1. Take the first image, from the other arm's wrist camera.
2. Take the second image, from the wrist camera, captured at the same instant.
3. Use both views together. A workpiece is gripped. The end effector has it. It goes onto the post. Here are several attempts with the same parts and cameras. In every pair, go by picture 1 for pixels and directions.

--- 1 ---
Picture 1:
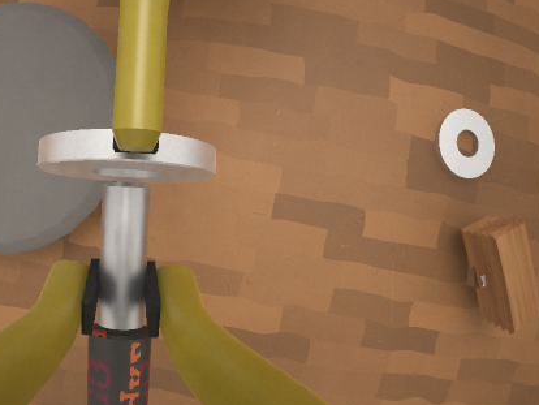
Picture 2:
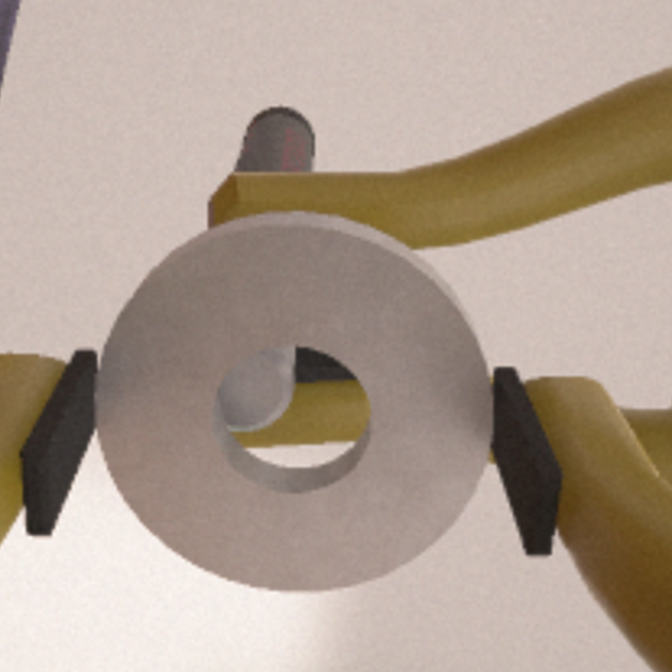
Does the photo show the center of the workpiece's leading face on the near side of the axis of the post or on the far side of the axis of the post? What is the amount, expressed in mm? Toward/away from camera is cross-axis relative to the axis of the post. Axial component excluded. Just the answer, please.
4.6 mm to the near side
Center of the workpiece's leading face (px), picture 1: (126, 173)
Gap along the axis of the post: 1.4 mm

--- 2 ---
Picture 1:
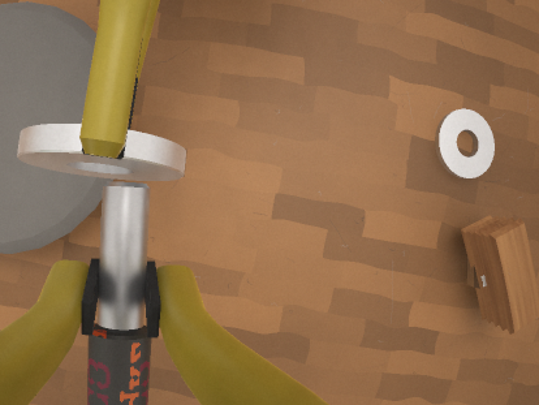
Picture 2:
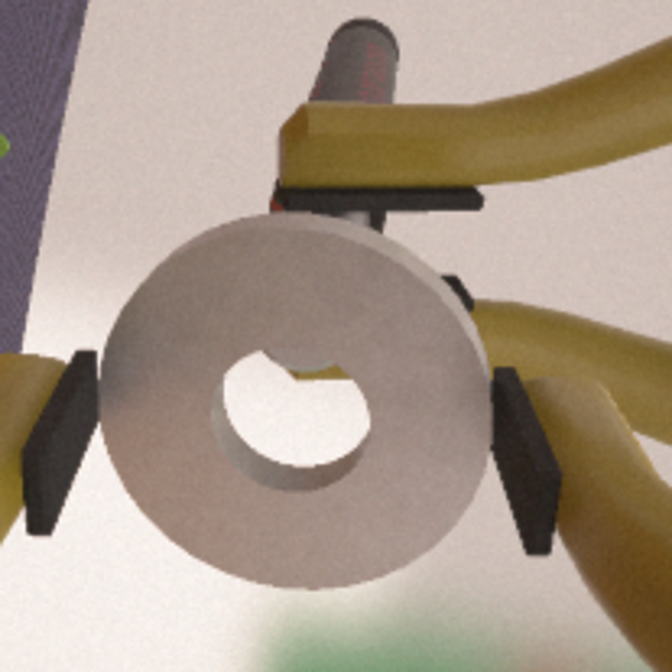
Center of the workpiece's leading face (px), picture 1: (100, 168)
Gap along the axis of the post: 2.4 mm

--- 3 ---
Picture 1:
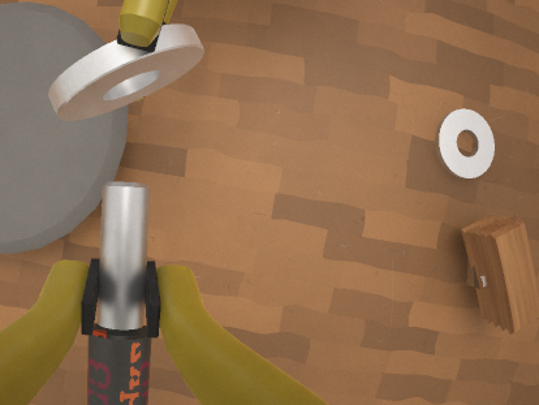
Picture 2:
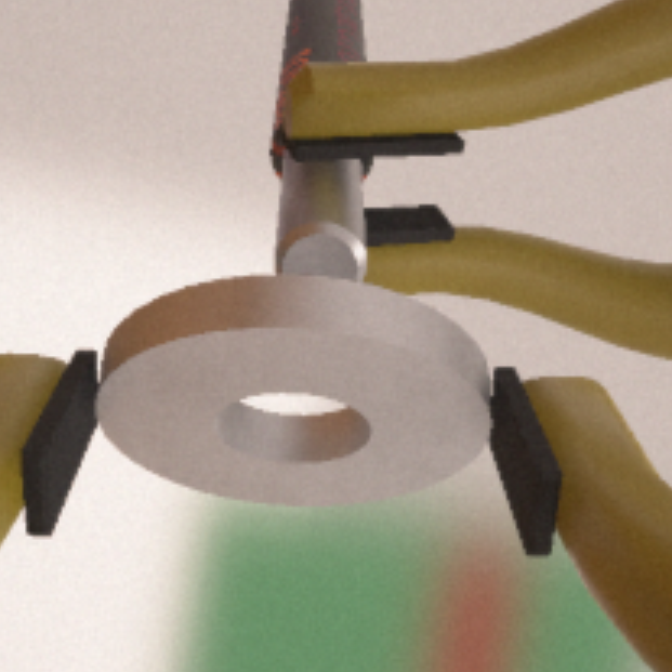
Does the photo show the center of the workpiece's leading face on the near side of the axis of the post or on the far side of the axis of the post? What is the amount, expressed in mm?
1.9 mm to the far side
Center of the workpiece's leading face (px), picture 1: (132, 85)
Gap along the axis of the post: 18.8 mm

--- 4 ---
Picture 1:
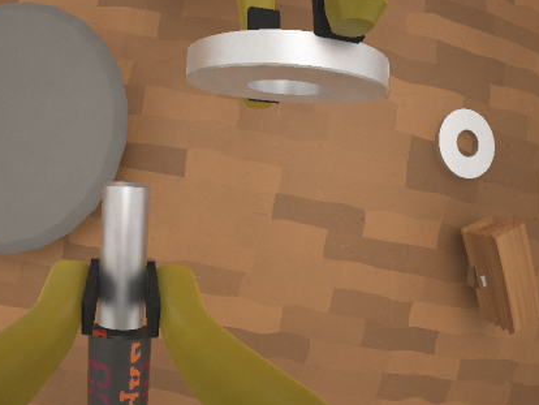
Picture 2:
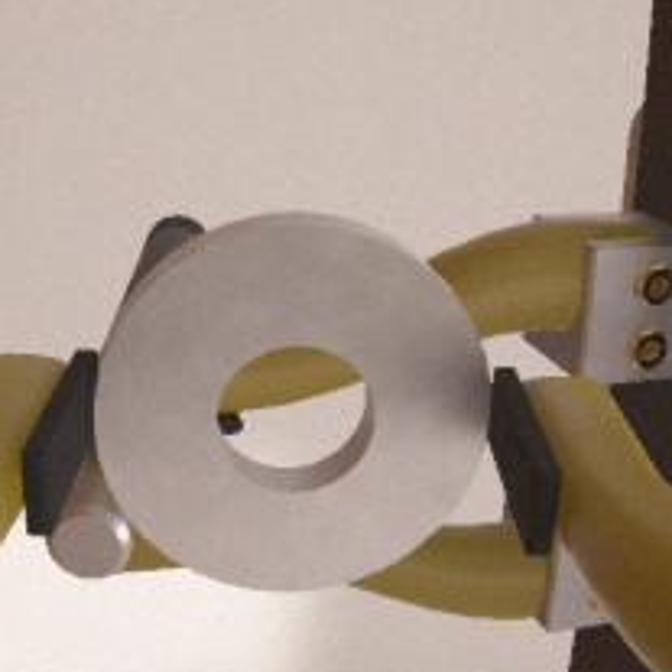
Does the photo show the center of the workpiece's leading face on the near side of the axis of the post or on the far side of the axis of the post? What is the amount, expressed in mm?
15.9 mm to the near side
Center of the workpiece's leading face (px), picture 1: (287, 87)
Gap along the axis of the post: 15.0 mm

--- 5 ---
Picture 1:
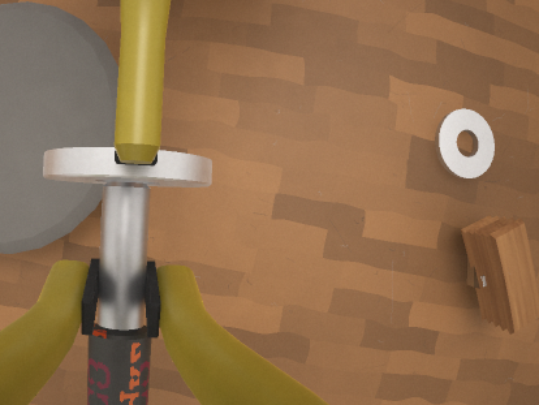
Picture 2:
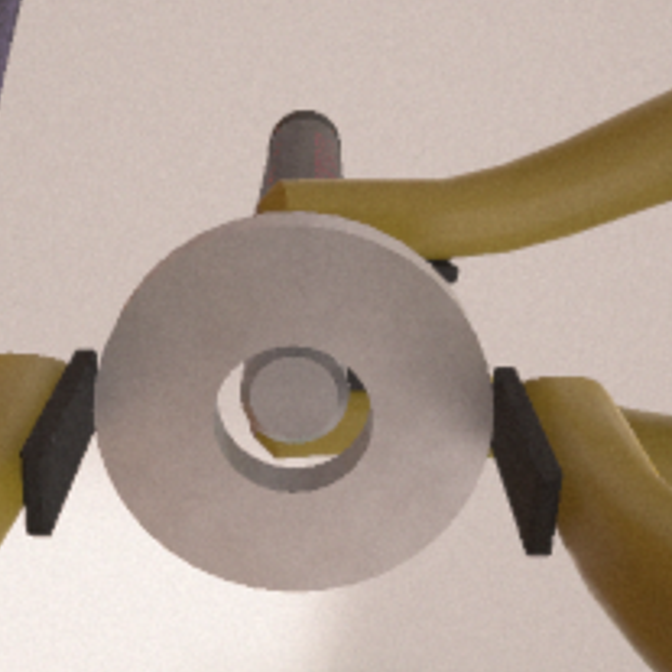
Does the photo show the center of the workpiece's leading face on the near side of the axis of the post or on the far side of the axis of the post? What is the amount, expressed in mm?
0.0 mm
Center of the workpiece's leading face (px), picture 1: (126, 182)
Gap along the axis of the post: 0.1 mm

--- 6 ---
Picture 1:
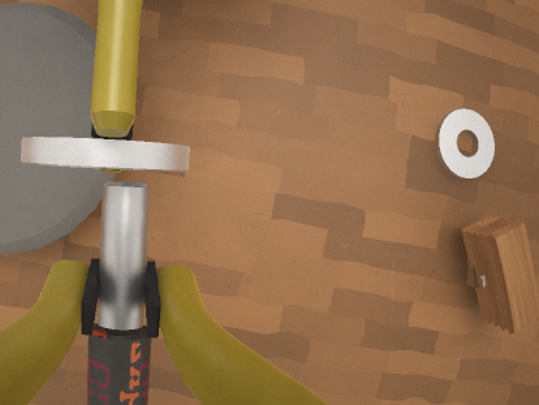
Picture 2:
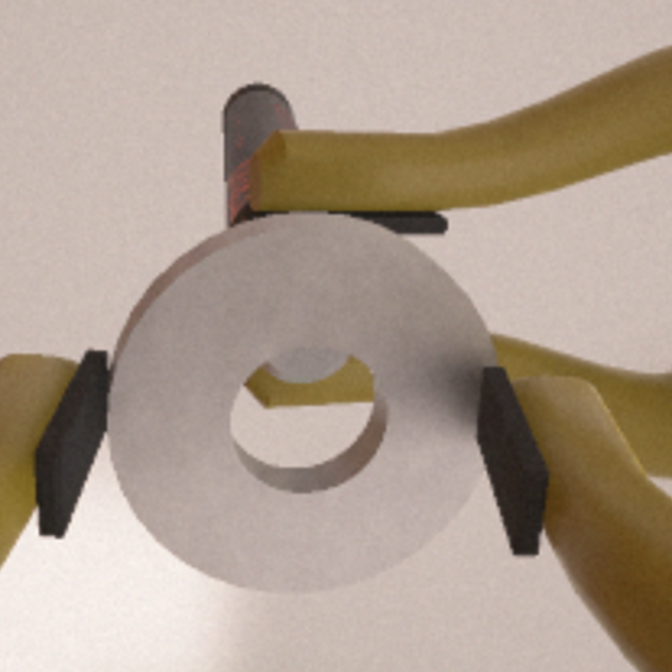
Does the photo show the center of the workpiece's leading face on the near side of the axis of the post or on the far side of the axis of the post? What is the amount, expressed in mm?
0.3 mm to the far side
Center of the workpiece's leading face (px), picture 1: (104, 166)
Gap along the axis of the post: 2.9 mm
